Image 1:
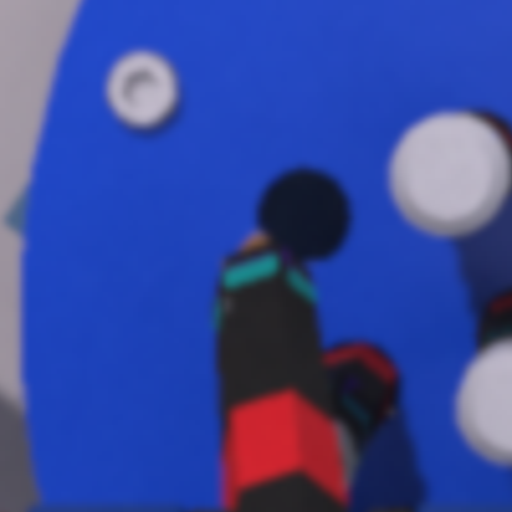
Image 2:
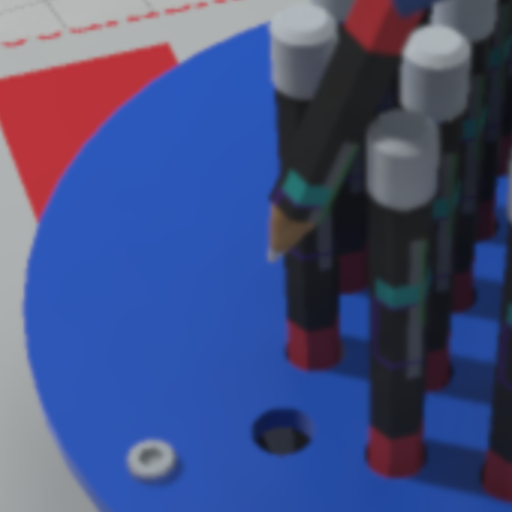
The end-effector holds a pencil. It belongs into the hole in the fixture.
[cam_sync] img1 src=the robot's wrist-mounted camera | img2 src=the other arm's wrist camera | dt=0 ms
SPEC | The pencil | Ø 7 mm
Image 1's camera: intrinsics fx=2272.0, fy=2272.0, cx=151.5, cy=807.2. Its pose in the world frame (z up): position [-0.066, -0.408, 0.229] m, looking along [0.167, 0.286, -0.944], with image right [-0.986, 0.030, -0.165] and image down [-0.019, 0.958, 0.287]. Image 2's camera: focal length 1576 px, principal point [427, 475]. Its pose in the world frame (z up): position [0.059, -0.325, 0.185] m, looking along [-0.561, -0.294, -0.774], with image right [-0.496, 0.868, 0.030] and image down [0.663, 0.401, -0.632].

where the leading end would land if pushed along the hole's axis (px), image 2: [282, 433]

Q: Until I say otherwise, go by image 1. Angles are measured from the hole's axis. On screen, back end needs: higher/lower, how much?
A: Higher, 18°

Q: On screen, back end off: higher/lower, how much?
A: Lower, 18°
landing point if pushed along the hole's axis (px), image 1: [299, 219]

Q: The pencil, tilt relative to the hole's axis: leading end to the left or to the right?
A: left

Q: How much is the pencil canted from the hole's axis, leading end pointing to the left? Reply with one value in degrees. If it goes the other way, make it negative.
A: 9
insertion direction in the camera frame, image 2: [-0.03, 0.63, 0.77]
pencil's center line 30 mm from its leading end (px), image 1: [276, 424]

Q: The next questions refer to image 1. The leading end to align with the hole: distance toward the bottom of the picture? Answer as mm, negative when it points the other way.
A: 0
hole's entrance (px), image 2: [282, 431]
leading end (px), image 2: [271, 260]
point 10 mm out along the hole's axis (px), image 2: [279, 376]
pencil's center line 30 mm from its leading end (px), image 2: [367, 53]
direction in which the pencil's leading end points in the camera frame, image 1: [0.00, -0.58, 0.82]
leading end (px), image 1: [256, 237]
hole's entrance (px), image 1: [303, 217]

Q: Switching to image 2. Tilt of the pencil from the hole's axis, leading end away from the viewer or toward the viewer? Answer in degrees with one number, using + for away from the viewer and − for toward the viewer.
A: 4

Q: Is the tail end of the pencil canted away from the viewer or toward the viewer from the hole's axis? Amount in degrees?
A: toward, 4°
